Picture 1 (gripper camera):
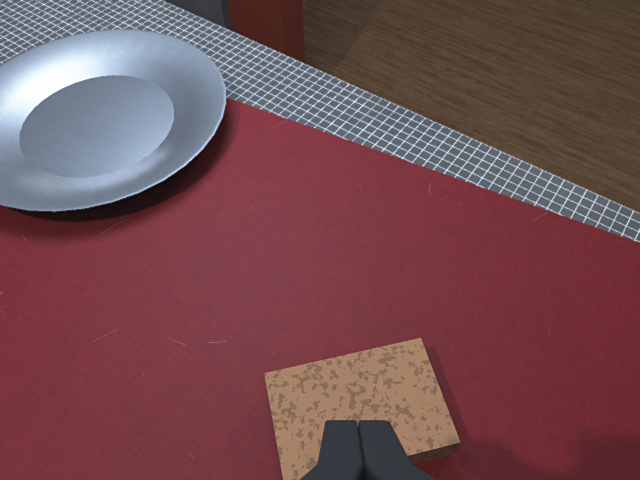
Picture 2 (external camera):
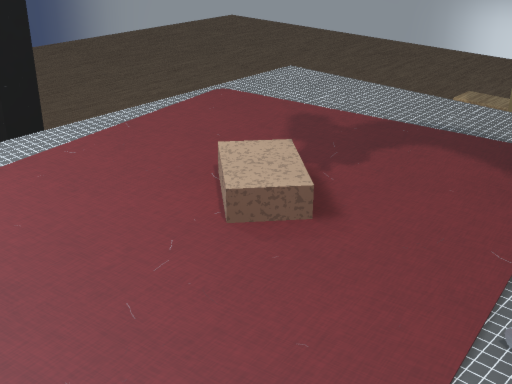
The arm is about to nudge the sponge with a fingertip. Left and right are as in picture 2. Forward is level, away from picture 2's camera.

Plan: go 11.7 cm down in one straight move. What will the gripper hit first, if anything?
Nothing
